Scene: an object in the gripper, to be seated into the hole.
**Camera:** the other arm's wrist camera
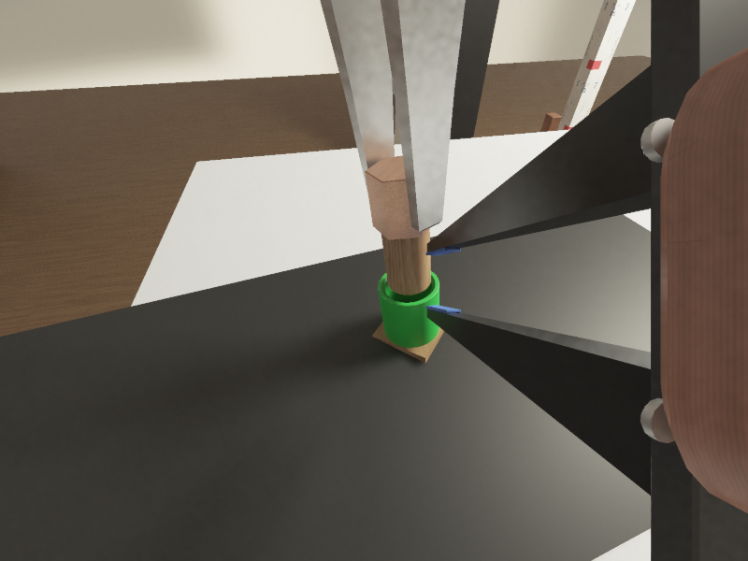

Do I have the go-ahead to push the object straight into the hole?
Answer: Yes. It's lined up and straight, so guide it straight in.

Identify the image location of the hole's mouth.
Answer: (408, 283)

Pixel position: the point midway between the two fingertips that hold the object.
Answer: (403, 212)

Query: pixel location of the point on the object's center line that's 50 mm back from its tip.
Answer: (403, 210)

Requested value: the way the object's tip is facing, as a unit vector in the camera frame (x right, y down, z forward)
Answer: [0.13, 0.76, 0.64]

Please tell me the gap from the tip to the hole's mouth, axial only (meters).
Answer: 0.001 m

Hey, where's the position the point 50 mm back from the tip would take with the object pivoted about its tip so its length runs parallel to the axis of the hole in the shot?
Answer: (403, 210)

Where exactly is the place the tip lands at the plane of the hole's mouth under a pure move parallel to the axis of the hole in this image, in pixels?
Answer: (409, 283)

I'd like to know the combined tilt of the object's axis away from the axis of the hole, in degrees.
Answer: 0°
